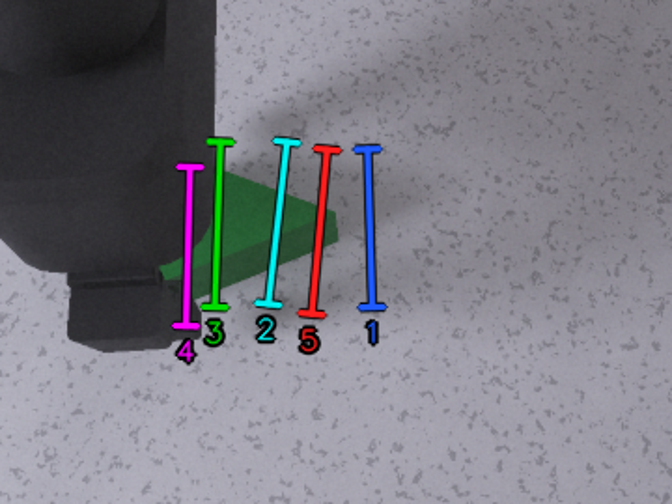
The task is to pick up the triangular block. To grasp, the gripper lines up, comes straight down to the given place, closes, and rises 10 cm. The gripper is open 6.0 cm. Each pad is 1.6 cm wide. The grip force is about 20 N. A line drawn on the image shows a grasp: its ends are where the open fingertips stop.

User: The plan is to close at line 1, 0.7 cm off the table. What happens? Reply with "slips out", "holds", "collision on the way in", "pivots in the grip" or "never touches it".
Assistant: never touches it
